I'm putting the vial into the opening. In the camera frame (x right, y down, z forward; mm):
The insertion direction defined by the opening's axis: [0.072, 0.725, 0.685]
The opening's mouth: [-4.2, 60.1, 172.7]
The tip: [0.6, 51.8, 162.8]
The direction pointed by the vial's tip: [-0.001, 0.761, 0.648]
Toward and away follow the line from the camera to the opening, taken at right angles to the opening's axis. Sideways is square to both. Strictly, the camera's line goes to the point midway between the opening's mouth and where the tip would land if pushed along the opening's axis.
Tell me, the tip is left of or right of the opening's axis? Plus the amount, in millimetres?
right, 5.4 mm
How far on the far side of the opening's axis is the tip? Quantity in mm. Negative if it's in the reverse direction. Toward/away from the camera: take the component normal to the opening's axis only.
-2.4
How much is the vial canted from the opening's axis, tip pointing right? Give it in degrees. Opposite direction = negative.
-5
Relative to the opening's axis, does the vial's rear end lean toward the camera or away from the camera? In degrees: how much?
away, 2 deg
